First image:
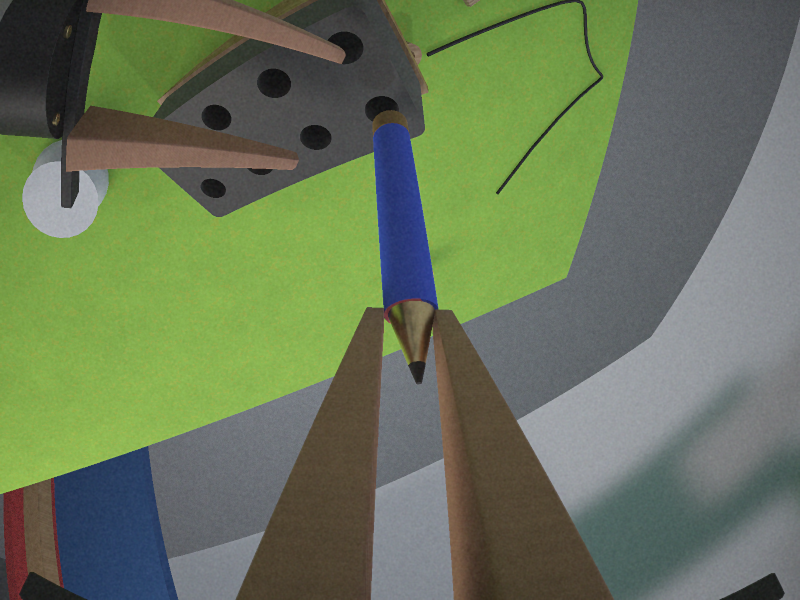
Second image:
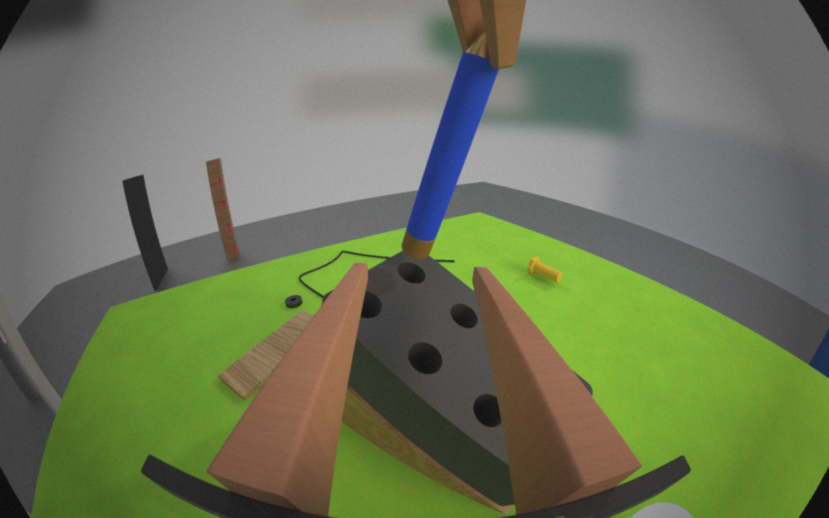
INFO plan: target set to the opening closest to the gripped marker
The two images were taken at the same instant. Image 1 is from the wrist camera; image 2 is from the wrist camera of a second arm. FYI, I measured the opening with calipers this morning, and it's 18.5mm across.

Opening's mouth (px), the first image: (381, 110)
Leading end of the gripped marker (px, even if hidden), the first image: (389, 124)
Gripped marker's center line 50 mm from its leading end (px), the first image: (397, 186)
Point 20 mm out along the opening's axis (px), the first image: (381, 131)
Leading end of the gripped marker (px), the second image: (415, 250)
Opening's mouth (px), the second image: (411, 272)
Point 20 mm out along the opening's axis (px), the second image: (423, 249)
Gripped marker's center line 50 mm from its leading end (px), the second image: (441, 174)
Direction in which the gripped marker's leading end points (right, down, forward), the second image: [-0.26, 0.75, 0.60]
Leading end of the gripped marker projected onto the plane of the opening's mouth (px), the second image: (407, 267)
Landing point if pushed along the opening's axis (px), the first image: (389, 108)
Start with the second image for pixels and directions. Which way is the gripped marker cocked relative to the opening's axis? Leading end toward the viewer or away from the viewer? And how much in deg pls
Toward, 0.6 deg
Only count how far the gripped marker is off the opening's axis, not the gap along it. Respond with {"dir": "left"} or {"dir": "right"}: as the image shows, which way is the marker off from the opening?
{"dir": "left"}
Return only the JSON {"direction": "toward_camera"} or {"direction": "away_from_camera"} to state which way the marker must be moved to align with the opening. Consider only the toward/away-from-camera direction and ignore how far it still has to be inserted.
{"direction": "toward_camera"}
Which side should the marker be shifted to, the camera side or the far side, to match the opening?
The camera side, 2.2 mm.
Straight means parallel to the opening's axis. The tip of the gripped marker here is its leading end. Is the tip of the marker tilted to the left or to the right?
The tip is tilted to the right.
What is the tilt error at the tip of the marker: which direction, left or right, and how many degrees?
Right, 4.5°
